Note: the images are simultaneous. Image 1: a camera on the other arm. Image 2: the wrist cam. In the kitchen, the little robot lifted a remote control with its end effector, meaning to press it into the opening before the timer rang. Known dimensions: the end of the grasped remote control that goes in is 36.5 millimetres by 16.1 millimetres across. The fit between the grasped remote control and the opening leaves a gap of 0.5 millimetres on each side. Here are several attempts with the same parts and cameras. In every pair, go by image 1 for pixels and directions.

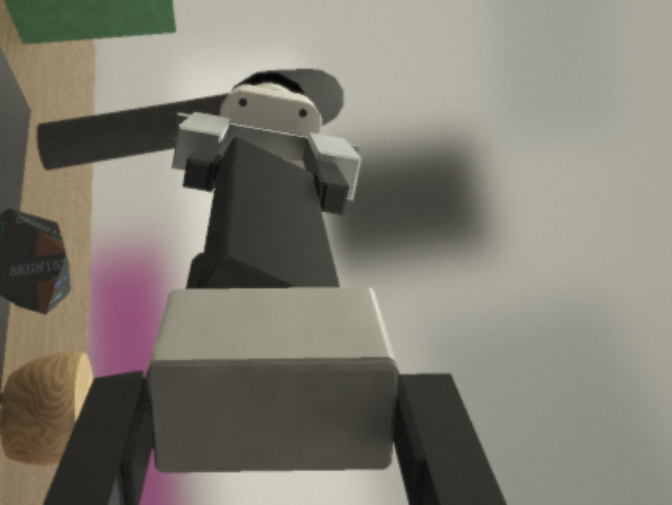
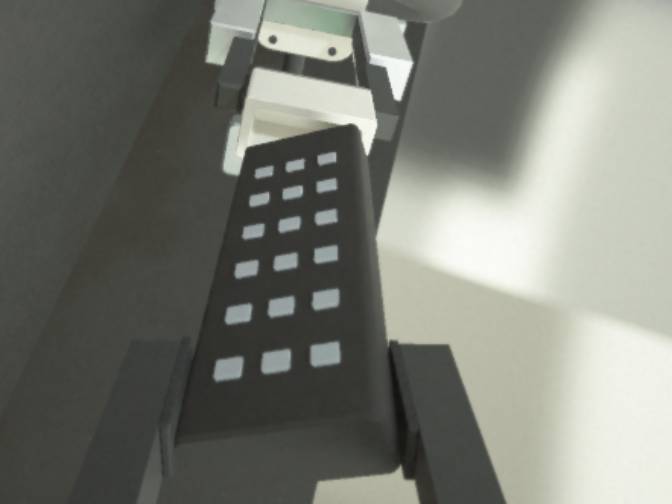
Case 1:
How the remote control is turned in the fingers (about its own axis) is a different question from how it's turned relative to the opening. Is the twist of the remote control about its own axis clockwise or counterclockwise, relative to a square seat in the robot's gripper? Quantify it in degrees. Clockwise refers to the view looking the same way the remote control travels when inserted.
Counterclockwise, 18°
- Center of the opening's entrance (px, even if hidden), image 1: (272, 334)
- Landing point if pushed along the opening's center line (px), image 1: (272, 348)

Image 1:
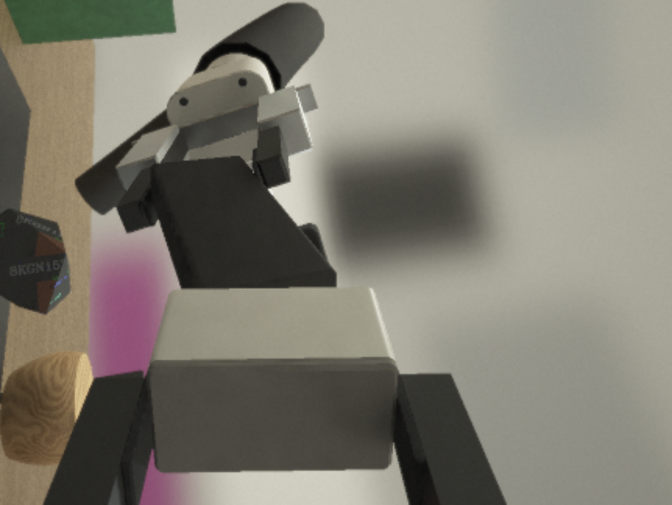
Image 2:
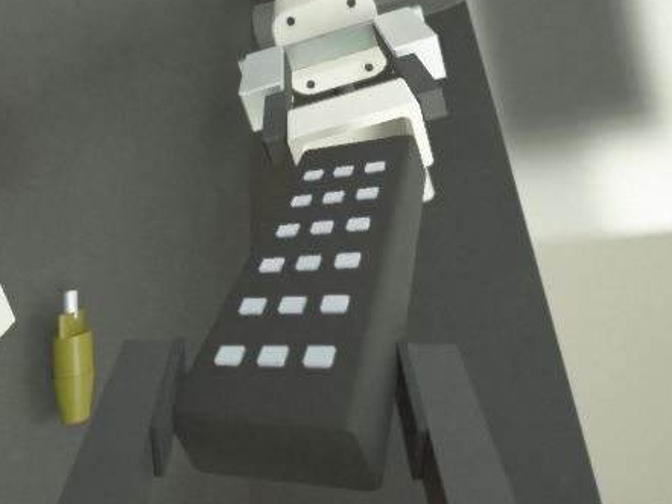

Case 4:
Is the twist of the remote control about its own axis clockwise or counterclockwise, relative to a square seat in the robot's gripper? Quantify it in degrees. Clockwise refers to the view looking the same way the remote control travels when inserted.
Counterclockwise, 21°
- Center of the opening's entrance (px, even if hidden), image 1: (272, 334)
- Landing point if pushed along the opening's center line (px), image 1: (271, 347)

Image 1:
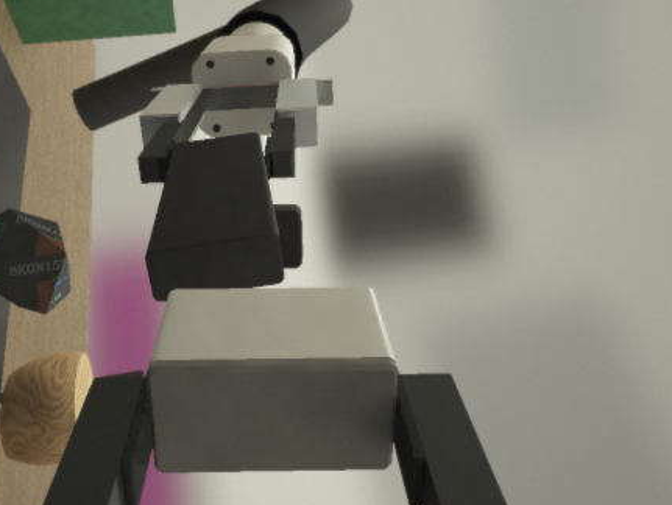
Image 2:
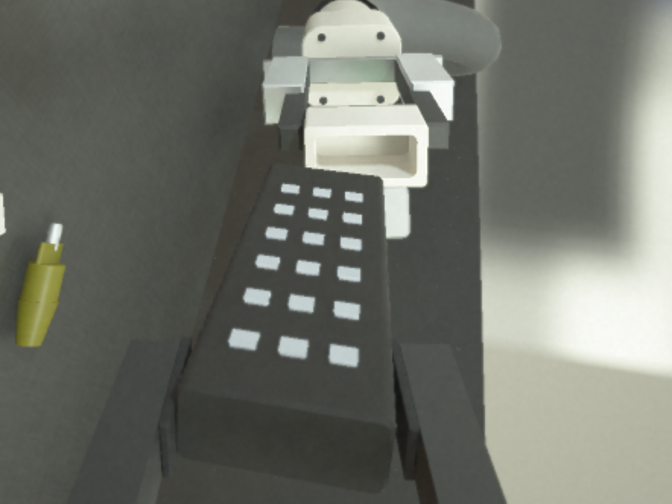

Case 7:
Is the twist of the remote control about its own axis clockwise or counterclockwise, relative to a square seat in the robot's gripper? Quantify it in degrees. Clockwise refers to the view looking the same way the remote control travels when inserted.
Clockwise, 3°
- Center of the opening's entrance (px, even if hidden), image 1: (272, 334)
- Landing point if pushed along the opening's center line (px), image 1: (205, 336)
